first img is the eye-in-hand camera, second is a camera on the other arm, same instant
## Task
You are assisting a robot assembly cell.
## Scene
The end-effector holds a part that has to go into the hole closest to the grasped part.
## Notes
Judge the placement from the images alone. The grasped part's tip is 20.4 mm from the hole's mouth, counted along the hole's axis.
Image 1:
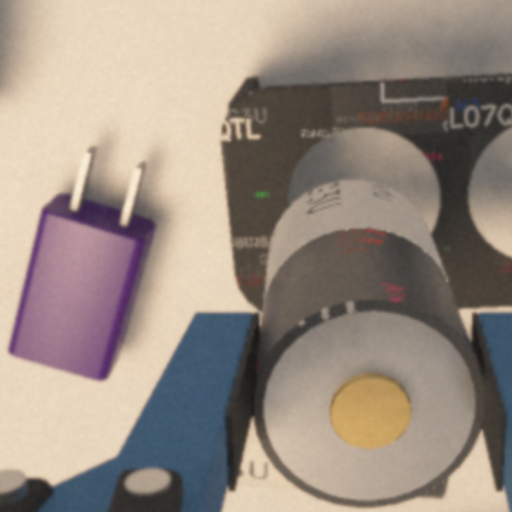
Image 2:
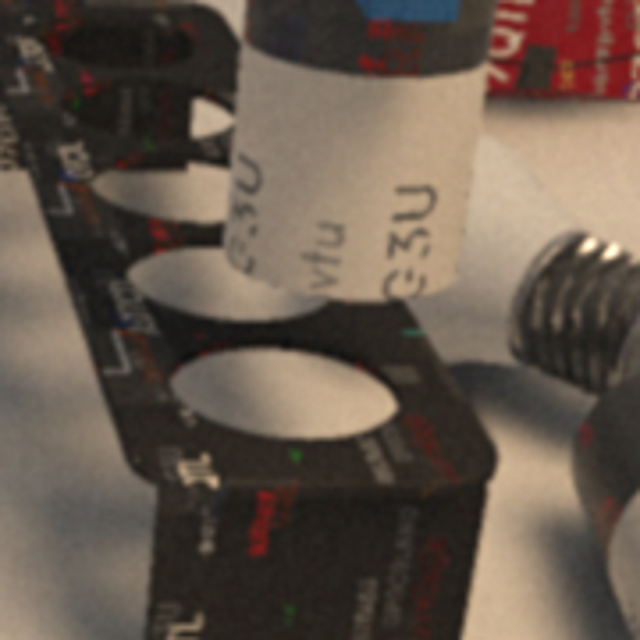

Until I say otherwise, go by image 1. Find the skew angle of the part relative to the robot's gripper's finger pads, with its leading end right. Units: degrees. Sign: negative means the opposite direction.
-3
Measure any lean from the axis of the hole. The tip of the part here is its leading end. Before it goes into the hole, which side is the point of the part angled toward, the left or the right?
It's angled toward the left.
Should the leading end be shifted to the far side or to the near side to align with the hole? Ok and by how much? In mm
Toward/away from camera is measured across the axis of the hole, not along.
Near side, 5.4 mm
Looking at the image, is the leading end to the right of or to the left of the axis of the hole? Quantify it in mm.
Left, 2.3 mm
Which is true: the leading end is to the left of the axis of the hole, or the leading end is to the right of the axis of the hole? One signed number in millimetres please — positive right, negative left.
-2.3
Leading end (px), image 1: [351, 258]
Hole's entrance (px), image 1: [364, 202]
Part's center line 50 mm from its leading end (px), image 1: [365, 372]
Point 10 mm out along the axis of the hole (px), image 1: [363, 217]
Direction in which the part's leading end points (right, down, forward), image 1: [-0.06, -0.31, 0.95]
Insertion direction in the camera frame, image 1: [0.00, -0.31, 0.95]
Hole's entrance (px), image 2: [284, 385]
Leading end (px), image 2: [340, 261]
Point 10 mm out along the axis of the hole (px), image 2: [292, 321]
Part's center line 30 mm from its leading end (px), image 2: [365, 45]
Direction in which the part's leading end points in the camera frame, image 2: [-0.07, 0.86, 0.51]
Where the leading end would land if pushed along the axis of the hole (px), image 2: [323, 393]
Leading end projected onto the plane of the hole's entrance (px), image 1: [352, 225]
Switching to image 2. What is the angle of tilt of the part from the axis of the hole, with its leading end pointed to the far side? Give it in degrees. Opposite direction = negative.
-3
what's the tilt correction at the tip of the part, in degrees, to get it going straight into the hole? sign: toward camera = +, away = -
-3°
